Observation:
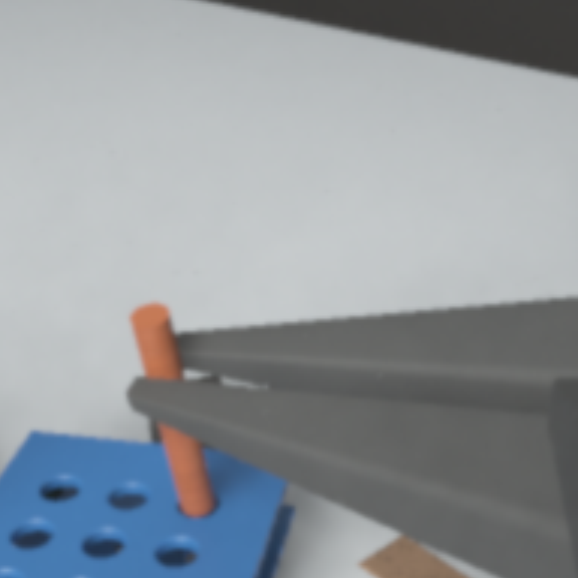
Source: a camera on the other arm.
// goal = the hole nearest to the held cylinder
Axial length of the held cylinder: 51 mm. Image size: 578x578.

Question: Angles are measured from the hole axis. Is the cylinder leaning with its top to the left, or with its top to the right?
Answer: Top to the left
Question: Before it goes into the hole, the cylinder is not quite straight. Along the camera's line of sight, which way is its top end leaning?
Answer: Toward the camera
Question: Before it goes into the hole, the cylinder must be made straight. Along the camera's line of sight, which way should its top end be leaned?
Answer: Away from the camera
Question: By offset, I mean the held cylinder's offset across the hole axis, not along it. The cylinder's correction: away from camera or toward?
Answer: Away from the camera.
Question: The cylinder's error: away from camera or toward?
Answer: Toward the camera.
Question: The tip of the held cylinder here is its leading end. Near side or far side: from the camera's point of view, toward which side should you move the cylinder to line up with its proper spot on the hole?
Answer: Far side
